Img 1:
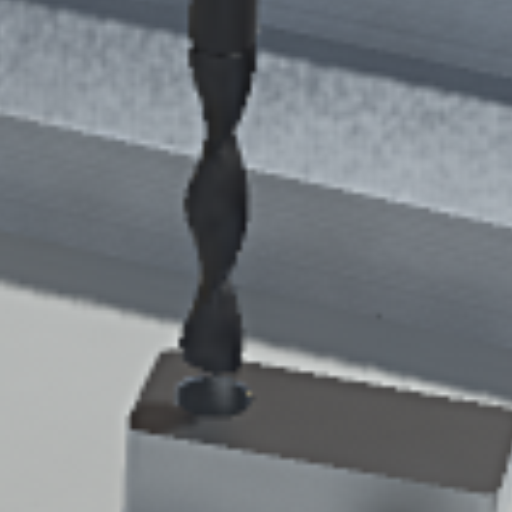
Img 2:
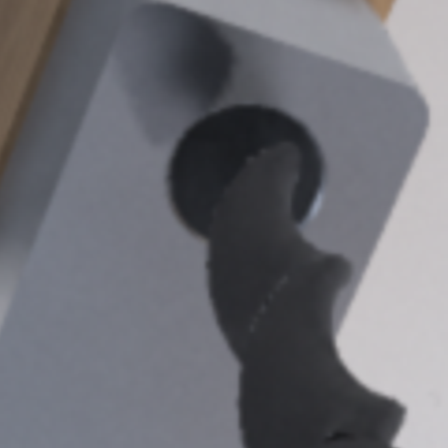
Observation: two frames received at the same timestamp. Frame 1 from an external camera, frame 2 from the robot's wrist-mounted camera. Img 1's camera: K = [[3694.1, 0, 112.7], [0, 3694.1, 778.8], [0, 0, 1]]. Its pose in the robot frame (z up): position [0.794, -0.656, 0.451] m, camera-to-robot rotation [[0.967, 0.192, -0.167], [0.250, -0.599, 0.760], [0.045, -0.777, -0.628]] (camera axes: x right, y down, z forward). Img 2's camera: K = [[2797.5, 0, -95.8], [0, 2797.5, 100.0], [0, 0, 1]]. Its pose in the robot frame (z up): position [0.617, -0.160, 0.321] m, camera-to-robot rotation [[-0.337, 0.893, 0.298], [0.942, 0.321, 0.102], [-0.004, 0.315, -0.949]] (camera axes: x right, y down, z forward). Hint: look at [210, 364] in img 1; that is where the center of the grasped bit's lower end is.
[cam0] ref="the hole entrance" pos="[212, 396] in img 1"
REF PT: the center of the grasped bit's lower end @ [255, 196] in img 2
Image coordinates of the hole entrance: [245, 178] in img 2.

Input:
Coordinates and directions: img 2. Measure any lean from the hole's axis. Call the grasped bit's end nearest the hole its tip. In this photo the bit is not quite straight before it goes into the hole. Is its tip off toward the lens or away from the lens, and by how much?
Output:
Away from the lens, 2°

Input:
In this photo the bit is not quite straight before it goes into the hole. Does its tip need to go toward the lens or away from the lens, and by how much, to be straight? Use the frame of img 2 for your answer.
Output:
Toward the lens, 2°
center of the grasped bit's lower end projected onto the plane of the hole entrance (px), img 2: [246, 169]
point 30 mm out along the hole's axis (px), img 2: [288, 309]
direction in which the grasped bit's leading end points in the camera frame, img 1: [-0.01, 0.76, 0.65]
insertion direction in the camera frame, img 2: [0.00, -0.32, 0.95]
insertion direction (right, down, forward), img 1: [-0.05, 0.78, 0.63]
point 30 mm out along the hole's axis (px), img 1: [223, 251]
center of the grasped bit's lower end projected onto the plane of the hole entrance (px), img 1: [208, 396]

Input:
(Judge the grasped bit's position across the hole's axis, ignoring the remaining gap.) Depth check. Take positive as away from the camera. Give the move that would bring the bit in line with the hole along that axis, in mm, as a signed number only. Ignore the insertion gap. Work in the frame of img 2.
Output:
+1

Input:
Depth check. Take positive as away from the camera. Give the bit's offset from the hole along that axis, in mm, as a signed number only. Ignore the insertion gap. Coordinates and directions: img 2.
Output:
-1
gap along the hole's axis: 7 mm
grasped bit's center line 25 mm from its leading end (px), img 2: [285, 298]
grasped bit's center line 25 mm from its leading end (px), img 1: [215, 244]

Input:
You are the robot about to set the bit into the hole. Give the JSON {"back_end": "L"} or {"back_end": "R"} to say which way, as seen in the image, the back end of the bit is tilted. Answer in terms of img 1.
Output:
{"back_end": "L"}

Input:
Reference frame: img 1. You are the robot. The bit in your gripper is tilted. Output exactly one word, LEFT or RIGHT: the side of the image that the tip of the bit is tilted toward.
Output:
RIGHT
